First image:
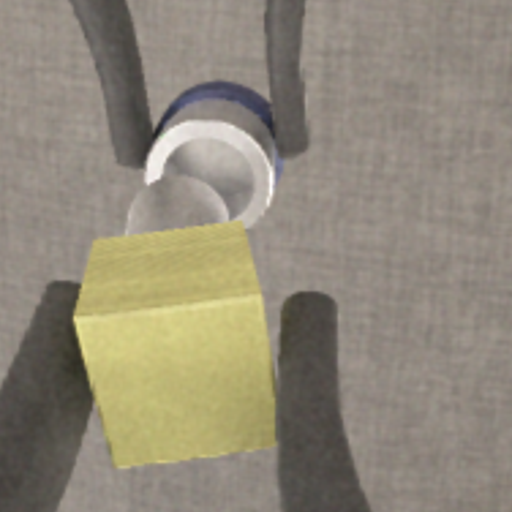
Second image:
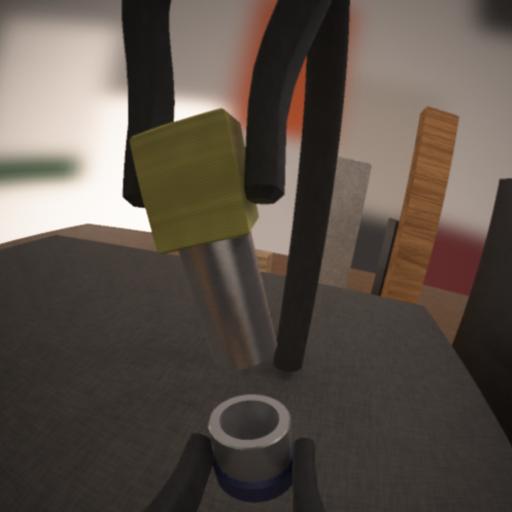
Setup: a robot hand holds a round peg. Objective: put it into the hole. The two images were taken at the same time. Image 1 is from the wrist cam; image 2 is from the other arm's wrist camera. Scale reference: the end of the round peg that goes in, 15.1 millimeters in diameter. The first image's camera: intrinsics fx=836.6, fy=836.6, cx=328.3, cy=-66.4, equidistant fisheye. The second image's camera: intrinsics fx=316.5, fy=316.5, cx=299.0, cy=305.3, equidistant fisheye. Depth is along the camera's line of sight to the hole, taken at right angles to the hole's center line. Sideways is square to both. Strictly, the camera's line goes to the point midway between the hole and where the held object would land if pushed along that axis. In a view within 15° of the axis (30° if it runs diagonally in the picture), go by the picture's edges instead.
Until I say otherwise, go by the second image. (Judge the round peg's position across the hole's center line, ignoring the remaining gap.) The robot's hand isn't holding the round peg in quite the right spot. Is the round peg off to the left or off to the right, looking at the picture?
It's off to the right.
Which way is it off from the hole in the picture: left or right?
Right
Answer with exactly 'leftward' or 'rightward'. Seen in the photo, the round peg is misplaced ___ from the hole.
rightward
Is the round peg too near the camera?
Yes
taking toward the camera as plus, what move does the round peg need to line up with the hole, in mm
-2.4 mm
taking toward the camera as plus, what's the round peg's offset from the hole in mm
+2.4 mm
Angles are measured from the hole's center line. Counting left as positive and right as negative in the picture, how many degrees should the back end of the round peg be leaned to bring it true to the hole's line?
-10°
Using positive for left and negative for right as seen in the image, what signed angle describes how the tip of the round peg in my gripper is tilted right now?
-10°
